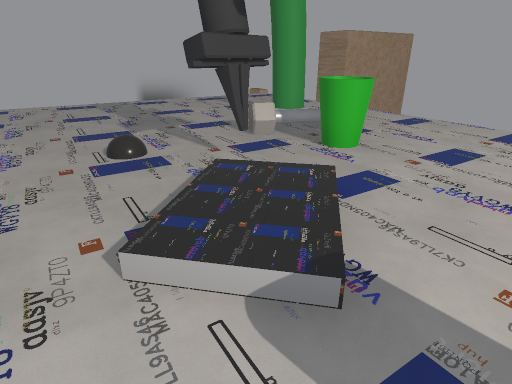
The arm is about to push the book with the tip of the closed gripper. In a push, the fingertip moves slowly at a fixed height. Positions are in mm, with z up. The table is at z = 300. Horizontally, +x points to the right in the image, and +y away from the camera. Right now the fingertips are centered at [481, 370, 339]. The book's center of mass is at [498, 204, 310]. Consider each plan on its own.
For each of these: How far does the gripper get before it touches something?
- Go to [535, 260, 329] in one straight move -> All the way
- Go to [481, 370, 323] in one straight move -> All the way
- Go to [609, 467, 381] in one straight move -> About 133 mm
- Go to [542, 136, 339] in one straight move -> All the way
